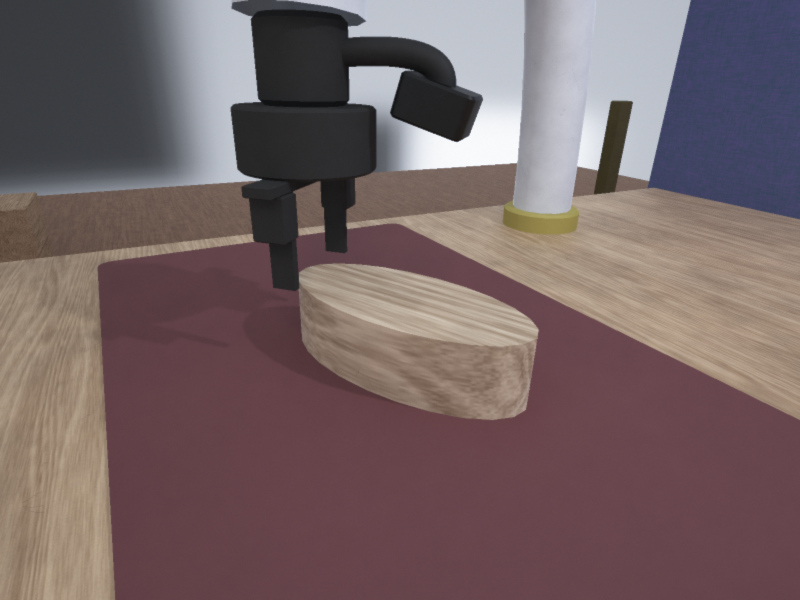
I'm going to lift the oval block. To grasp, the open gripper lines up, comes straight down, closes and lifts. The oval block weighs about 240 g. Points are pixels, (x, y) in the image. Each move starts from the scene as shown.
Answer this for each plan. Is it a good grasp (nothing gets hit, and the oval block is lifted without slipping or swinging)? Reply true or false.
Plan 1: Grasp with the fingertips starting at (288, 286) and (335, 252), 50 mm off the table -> false
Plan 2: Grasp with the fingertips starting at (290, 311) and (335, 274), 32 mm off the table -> false
